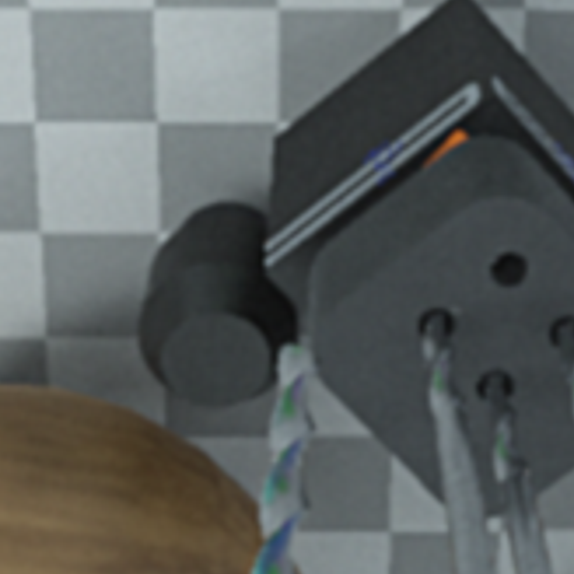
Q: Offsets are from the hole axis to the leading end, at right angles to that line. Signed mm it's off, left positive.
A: 24 mm

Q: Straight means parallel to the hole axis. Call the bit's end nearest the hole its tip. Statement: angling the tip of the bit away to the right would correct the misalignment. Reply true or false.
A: false

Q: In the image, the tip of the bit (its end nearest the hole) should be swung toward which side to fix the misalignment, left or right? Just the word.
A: left

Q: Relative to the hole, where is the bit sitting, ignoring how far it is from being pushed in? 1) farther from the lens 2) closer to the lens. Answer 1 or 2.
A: 2
